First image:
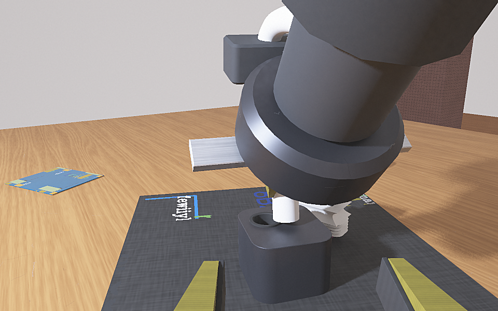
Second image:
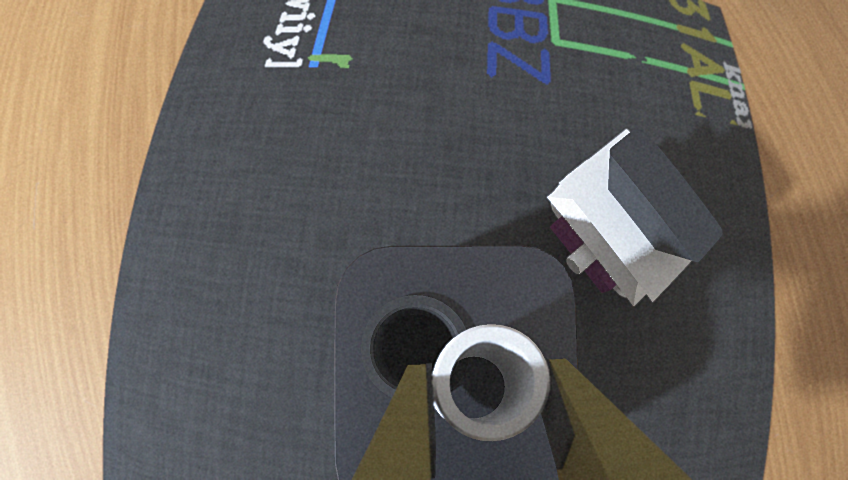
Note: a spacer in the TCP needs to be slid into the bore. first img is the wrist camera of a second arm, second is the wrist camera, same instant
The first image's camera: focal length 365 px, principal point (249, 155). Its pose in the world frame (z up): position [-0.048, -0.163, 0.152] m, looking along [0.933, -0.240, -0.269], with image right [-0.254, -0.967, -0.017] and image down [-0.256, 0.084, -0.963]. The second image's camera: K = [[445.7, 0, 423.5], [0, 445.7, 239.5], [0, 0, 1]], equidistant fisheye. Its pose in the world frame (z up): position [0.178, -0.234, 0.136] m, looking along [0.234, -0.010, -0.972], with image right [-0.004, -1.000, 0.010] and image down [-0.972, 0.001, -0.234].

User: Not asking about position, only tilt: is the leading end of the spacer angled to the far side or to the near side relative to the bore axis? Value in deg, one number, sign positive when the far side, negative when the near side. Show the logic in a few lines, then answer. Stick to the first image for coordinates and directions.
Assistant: Leading end at (286, 218)
10 mm back along its center line: (285, 204)
If it were straight, that would be at (286, 204)
The difference has a component of 0.6 px to the far side
At about 0.58 px/mm, that's 0.6 / 0.58 = 1.0 mm
Its back end leans asin(1.0 / 10) = 6° that way, so its leading end points to the near side
So: -6
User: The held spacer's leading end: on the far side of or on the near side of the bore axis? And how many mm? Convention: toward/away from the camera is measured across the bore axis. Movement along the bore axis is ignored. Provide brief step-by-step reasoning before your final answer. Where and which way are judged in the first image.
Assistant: Leading end at (286, 218), bore at (265, 218)
Gap along the axis ≈ 2.3 mm
Pushed straight in, it lands at (286, 221)
Its miss has a component of 2.4 px to the near side
Scale that way ≈ 0.63 px/mm
Offset = 2.4 / 0.63 = 3.8 mm
So: 3.8 mm to the near side
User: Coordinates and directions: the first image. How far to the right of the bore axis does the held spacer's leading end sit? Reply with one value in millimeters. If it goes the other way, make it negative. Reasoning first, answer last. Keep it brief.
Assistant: Leading end at (286, 218), bore at (265, 218)
Gap along the axis ≈ 2.3 mm
Pushed straight in, it lands at (286, 221)
Its miss has a component of 20.2 px right
Scale that way ≈ 1.44 px/mm
Offset = 20.2 / 1.44 = 14.0 mm
So: 14.0
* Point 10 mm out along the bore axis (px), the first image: (265, 205)
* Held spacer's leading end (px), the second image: (473, 387)
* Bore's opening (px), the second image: (415, 349)
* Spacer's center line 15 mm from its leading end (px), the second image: (483, 384)
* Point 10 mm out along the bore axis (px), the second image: (414, 349)
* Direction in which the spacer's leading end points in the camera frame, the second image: [0.00, 0.35, 0.94]
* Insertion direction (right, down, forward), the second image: [-0.01, 0.23, 0.97]
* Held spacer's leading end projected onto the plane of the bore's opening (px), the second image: (472, 386)
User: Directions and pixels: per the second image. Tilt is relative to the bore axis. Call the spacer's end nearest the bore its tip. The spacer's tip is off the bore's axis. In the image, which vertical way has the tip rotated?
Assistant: Down
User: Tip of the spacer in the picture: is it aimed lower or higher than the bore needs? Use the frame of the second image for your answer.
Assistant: lower
